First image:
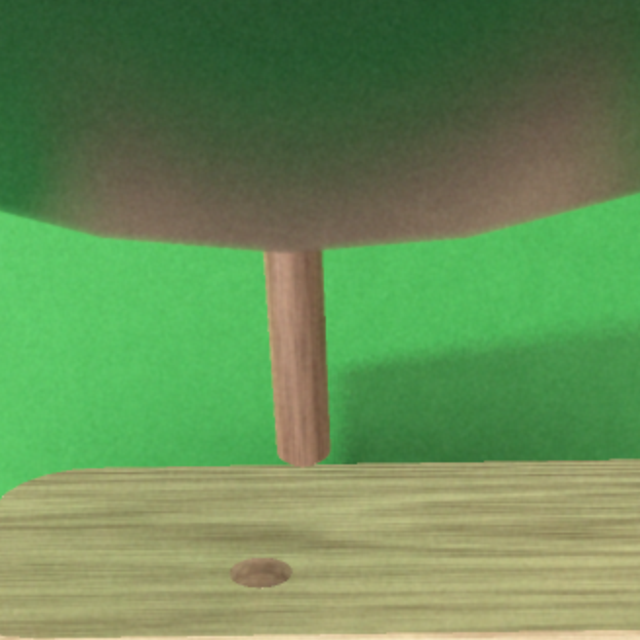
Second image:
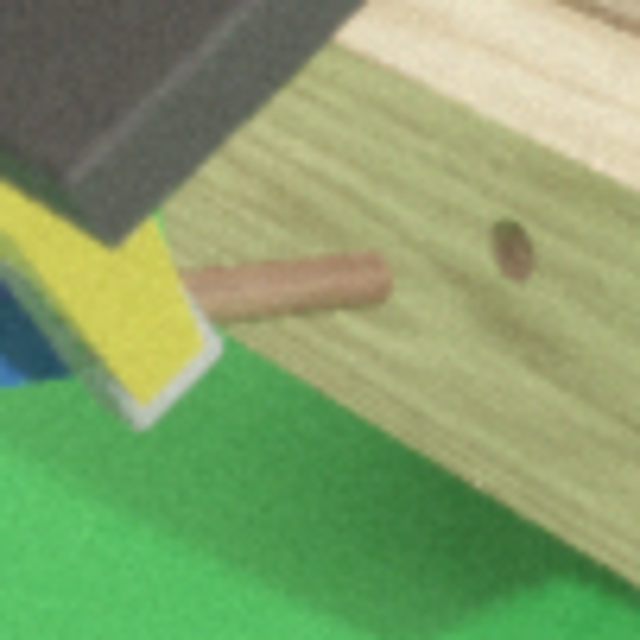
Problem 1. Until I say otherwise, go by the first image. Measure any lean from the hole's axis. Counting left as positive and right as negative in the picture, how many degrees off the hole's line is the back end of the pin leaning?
2°
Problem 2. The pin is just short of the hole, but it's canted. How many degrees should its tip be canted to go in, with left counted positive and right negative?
+2°
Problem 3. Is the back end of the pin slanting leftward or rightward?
It slants leftward.
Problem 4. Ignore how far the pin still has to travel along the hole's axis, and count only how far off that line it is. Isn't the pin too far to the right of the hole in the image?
Yes
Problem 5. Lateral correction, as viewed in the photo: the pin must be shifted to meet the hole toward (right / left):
Left
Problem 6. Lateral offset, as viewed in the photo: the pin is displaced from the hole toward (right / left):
Right
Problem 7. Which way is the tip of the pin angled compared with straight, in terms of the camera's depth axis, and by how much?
Away from the camera, 13°
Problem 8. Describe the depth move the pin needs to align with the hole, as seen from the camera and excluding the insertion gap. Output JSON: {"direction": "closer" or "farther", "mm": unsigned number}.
{"direction": "closer", "mm": 0.7}
